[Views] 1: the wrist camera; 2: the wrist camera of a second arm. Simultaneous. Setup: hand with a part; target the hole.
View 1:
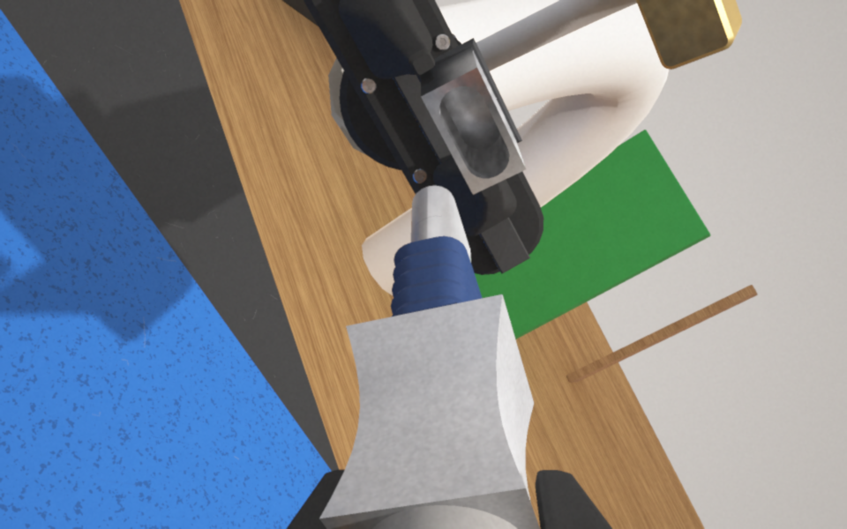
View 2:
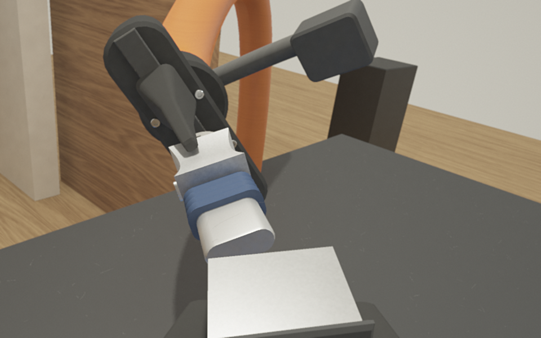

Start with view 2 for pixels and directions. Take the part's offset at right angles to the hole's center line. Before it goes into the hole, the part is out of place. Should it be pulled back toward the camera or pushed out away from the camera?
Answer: Pulled back
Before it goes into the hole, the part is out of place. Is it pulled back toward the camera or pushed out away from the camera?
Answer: Pushed out
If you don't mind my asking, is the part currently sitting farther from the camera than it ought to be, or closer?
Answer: farther
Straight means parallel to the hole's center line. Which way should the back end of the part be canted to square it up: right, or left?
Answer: It should be canted right.
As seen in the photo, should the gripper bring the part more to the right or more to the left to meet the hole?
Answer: It should bring it more to the right.
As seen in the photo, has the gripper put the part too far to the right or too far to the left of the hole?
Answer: It has put it too far to the left.
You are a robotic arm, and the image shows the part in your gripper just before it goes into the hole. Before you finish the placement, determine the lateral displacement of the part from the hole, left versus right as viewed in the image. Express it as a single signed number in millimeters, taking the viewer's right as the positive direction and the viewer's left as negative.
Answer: -7.0 mm
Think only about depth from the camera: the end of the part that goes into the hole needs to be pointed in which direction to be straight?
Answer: Away from the camera
